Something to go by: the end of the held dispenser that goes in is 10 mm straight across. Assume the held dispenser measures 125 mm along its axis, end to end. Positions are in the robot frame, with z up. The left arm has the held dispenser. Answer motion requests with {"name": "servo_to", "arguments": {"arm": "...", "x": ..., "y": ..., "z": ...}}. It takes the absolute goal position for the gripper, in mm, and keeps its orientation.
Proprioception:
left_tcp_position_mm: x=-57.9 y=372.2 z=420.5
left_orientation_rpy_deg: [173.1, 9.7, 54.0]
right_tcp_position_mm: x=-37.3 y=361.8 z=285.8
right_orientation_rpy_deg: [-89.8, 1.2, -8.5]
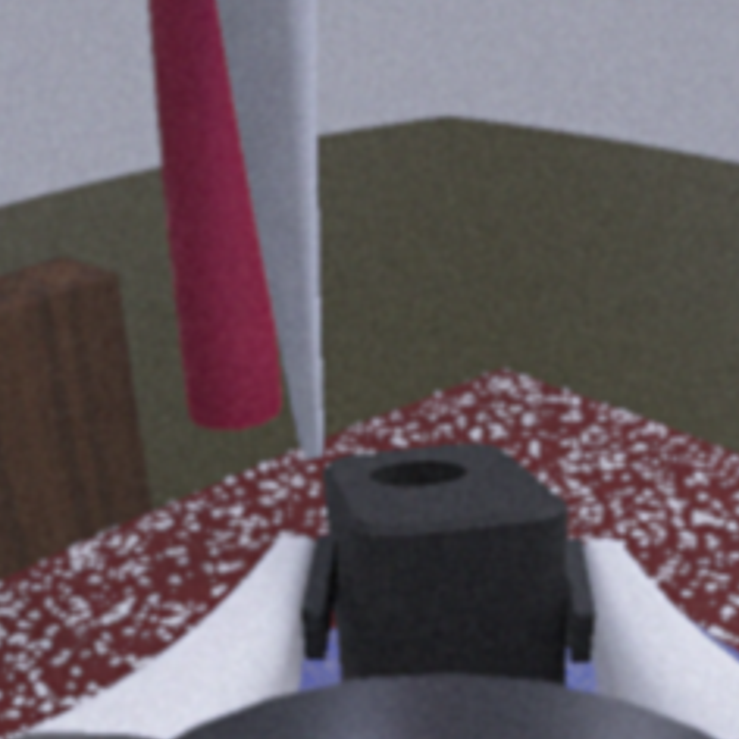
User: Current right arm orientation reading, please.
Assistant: [-89.8, 1.2, -8.5]
